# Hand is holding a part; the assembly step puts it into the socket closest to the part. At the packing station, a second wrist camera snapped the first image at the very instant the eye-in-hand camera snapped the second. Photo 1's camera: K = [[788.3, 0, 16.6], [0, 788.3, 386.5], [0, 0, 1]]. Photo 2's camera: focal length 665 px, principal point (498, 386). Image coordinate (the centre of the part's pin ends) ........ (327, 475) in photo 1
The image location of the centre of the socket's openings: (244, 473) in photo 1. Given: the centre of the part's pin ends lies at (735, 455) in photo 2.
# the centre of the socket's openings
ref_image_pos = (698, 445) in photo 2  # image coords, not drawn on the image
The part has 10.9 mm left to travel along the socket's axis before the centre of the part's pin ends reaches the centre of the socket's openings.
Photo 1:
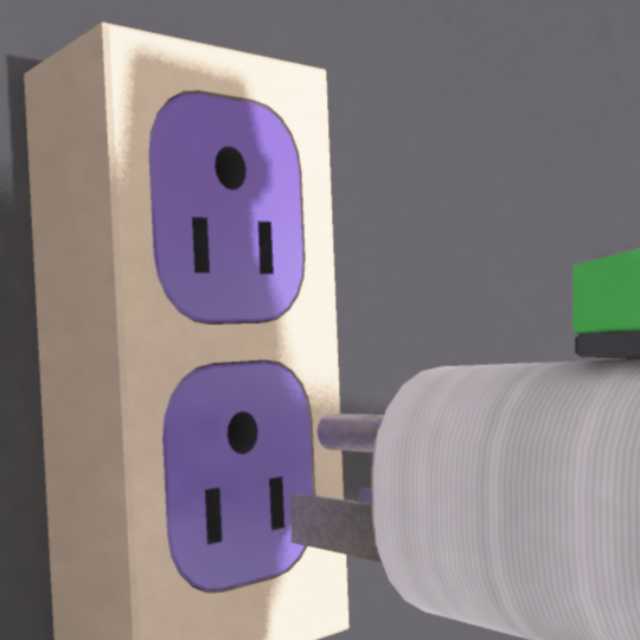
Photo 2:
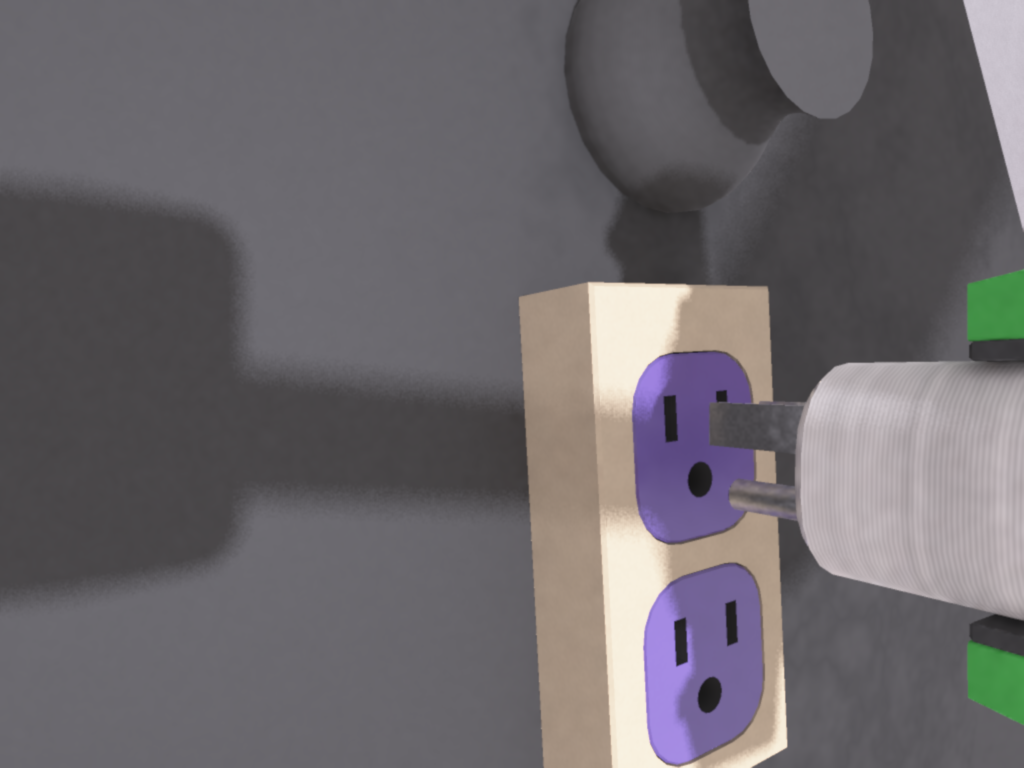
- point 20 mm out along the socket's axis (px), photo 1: (369, 489)
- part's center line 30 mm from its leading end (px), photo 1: (567, 501)
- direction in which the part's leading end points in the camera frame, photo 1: [-0.44, 0.01, 0.90]
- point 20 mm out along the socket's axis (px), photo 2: (806, 455)
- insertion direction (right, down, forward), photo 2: [-0.52, 0.00, 0.85]
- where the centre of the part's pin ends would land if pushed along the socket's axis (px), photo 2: (682, 449)
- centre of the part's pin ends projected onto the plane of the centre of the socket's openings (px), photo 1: (264, 468)
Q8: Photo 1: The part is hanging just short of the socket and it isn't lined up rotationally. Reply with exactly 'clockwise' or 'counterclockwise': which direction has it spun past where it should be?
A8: clockwise
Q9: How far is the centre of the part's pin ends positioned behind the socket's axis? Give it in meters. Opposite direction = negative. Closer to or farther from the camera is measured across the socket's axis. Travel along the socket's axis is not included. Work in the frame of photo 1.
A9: 0.0039
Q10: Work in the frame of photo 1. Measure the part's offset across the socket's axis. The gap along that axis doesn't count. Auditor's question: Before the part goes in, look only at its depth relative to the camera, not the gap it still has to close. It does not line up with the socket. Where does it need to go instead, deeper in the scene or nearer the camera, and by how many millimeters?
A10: Nearer the camera, 3.9 mm
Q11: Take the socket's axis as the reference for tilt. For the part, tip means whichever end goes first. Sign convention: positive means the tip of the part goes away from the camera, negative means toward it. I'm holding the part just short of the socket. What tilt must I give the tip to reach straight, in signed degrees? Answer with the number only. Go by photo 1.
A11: -4
